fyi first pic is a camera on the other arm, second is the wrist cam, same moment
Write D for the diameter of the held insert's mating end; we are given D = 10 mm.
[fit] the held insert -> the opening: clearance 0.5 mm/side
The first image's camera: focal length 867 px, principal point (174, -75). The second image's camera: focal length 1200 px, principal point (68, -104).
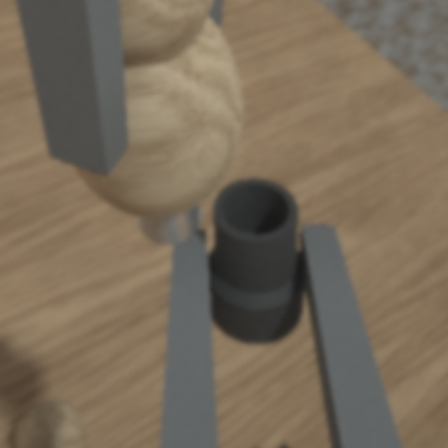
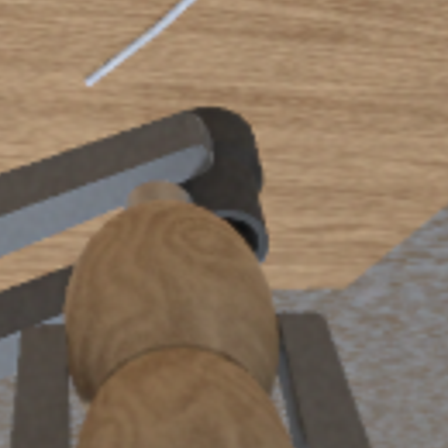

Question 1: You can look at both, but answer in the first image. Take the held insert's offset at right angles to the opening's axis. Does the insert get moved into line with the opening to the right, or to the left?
right

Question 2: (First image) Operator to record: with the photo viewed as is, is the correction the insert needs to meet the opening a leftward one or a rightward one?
Rightward

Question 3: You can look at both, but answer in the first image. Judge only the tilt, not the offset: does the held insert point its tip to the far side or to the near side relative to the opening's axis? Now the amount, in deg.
near side, 1°

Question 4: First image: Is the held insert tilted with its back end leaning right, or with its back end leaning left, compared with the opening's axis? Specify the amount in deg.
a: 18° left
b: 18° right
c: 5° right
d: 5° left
d

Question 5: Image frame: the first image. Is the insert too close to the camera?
Yes.

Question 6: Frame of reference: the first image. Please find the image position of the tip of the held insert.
(170, 221)

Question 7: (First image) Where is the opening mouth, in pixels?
(255, 208)

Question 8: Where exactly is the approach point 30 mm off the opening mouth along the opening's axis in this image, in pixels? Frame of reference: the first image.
(256, 58)

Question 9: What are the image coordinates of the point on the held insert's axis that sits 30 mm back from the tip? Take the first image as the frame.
(142, 65)

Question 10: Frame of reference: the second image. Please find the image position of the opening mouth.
(222, 244)

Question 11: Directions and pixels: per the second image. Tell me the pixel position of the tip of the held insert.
(157, 207)

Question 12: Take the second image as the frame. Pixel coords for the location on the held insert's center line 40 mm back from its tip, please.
(180, 434)

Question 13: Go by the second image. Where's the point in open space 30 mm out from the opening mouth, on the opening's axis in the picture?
(255, 417)

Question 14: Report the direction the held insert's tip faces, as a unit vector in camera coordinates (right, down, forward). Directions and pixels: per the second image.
[0.00, -0.41, 0.91]

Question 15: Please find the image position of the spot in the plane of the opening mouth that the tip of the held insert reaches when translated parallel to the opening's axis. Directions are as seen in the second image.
(156, 195)

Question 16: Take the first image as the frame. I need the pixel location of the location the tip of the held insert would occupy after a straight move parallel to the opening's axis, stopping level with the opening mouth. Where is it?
(171, 232)

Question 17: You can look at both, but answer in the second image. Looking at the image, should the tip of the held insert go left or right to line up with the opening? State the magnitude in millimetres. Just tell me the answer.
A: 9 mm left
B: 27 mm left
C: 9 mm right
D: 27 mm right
C

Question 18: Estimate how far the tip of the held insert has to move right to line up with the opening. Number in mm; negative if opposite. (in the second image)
9

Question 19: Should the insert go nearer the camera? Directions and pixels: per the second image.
No

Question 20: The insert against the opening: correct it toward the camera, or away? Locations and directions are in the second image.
away
